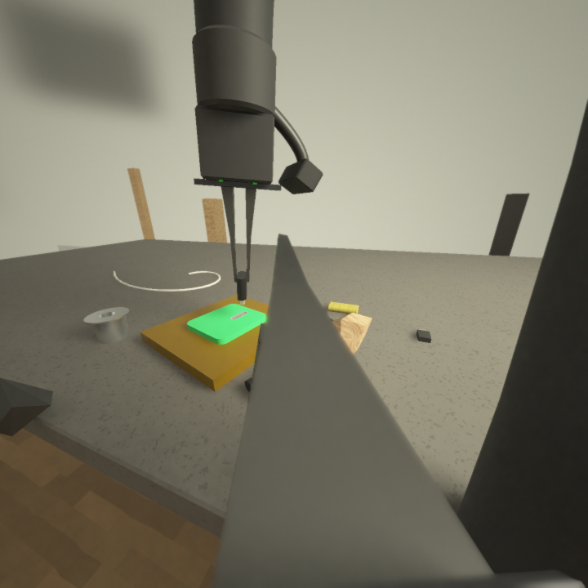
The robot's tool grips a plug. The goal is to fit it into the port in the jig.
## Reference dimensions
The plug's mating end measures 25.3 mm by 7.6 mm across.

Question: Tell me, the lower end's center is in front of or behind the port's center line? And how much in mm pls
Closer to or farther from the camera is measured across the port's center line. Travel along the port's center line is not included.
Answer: Hard to tell from this view: somewhere between 17.0 mm in front and 3.0 mm in front. I'd look again from closer, or from another side.
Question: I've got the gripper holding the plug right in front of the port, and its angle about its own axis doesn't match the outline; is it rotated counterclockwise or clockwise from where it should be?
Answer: It's rotated 44° counterclockwise from where it should be.
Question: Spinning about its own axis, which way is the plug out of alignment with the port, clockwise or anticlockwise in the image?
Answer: It's out anticlockwise.
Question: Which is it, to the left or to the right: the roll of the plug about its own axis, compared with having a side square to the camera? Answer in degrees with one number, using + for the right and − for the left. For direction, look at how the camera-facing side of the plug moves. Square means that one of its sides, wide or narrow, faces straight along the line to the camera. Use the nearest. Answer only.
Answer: -5
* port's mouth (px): (239, 315)
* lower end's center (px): (242, 300)
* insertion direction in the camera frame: [0.01, 0.93, 0.36]
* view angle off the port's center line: 65°
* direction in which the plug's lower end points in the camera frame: [-0.07, 0.91, 0.41]
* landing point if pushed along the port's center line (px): (244, 316)
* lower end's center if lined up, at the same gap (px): (237, 299)
